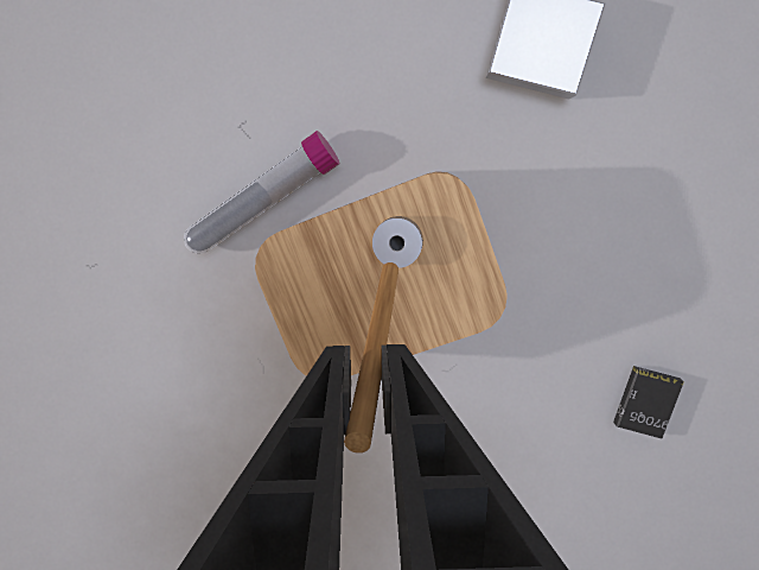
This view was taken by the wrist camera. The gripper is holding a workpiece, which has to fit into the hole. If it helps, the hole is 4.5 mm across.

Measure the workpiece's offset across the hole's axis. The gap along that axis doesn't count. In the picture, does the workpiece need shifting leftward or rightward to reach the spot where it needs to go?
It needs shifting leftward.
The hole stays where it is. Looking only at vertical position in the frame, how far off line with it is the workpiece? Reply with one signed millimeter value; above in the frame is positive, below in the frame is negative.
-2.1 mm
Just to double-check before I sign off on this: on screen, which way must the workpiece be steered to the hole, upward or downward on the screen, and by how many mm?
Upward, 2.1 mm
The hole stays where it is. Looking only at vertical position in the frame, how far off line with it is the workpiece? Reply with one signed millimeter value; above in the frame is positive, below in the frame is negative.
-2.1 mm
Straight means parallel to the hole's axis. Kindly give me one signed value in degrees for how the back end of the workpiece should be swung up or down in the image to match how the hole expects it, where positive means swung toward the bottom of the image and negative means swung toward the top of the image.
-14.8°
